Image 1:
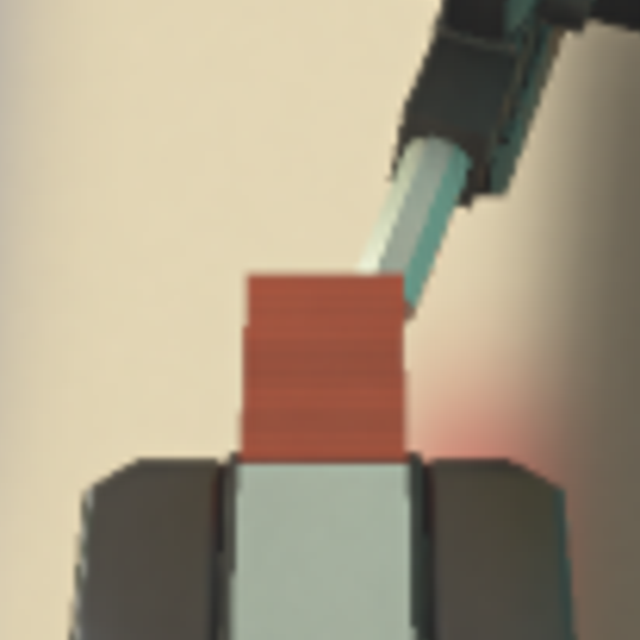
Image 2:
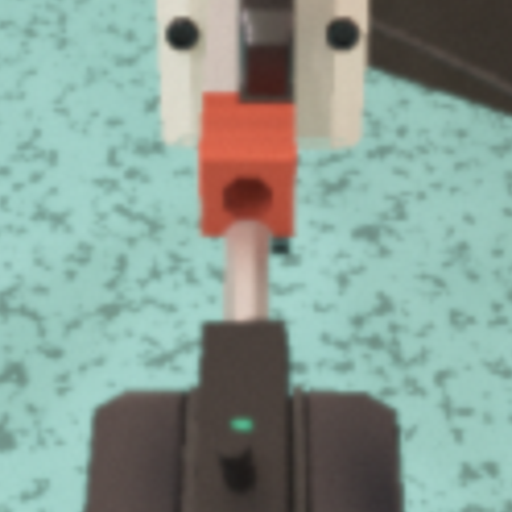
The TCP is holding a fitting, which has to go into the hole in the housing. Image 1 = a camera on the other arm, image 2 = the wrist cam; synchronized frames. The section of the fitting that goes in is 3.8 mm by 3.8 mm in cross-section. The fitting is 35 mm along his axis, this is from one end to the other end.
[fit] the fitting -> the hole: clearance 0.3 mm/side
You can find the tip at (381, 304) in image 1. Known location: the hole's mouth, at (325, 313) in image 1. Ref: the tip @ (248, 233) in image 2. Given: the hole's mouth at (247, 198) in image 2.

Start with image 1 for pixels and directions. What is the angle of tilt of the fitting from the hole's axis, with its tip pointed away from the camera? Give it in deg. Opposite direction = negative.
0
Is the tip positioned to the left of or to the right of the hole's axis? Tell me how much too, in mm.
3.1 mm right
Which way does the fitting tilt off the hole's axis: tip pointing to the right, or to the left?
Left
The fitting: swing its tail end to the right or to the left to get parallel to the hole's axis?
Left
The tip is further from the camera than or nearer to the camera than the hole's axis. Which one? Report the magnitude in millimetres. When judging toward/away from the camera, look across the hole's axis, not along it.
0.1 mm further
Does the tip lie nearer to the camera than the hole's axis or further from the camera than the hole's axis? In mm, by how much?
0.1 mm further
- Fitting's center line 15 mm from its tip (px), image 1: (457, 110)
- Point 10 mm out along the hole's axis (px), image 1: (325, 173)
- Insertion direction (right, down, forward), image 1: [0.00, 0.79, -0.62]
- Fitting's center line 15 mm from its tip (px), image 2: (246, 380)
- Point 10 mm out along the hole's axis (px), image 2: (246, 264)
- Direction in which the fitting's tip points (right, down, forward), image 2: [0.01, -0.79, 0.61]
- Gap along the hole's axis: 0.7 mm
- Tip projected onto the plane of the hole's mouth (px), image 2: (248, 229)
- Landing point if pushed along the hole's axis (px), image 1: (381, 314)
